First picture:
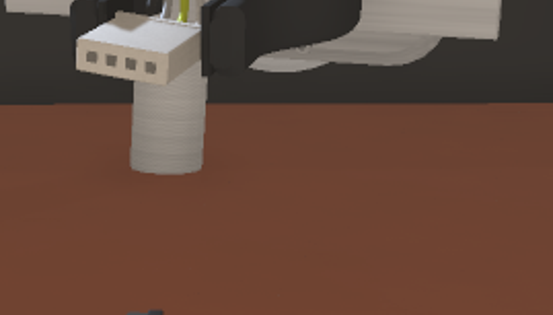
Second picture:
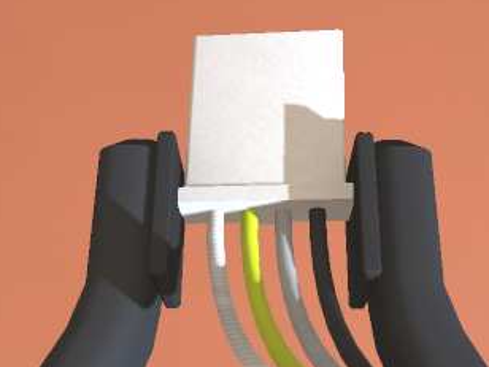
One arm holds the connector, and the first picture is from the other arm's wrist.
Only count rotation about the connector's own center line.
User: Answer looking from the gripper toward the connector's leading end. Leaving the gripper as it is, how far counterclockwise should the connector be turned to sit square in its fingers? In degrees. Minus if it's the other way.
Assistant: -6.0
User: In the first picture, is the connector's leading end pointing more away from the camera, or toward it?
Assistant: toward
